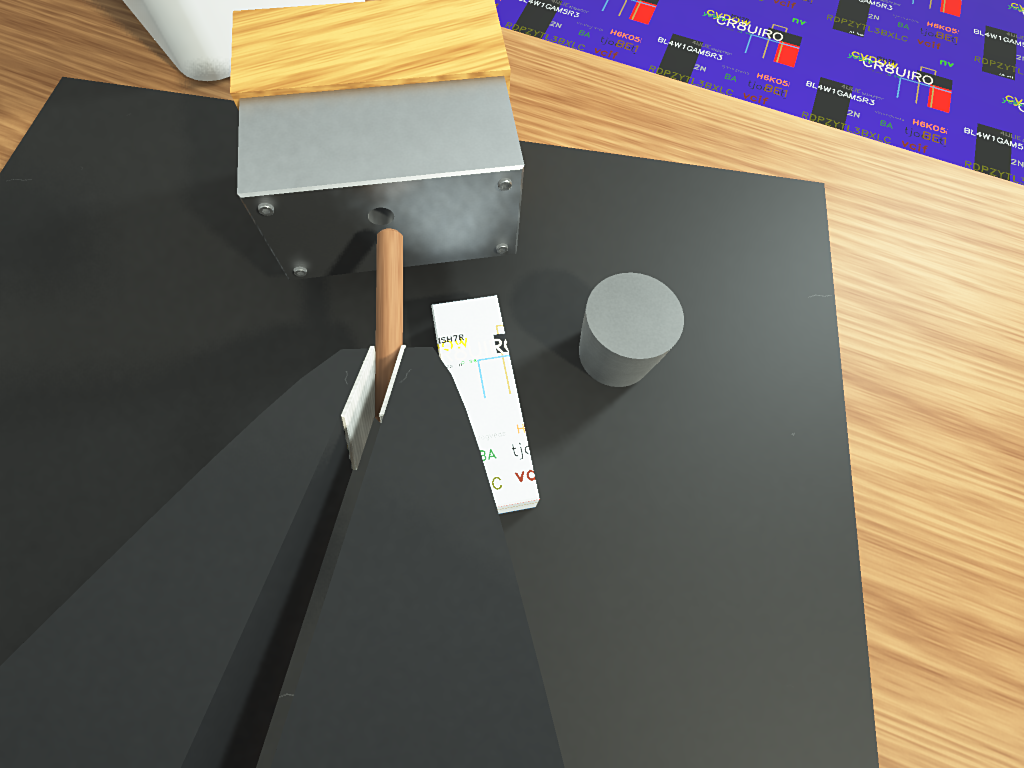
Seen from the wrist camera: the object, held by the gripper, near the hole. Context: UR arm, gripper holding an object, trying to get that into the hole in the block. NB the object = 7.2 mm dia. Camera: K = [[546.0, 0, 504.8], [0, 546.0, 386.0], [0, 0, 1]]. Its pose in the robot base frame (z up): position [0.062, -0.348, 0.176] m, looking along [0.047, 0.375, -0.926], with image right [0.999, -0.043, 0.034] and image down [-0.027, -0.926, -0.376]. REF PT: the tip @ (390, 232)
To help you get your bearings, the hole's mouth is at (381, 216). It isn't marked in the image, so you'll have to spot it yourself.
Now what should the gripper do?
Tilt the object's rear end 6° to the right and 13° toward the viewer, pivoting on its tip. Move the object 2.1 mm to the left and 3.4 mm away from the viewer. Then guide it straight in.

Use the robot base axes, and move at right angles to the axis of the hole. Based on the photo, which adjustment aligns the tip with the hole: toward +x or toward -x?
-x

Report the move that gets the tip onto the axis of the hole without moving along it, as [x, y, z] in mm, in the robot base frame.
[-2.4, -0.3, -3.2]

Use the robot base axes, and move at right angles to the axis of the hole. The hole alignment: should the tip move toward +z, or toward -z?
-z

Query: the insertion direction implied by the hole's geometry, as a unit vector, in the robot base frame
[-0.12, 0.99, 0.00]
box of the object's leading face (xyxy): [380, 228, 399, 236]
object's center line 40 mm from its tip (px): (389, 370)
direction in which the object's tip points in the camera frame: [-0.03, -0.98, 0.17]

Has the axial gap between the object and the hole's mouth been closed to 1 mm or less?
no
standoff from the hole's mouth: 8.6 mm
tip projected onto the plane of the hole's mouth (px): (387, 208)
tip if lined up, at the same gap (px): (383, 240)
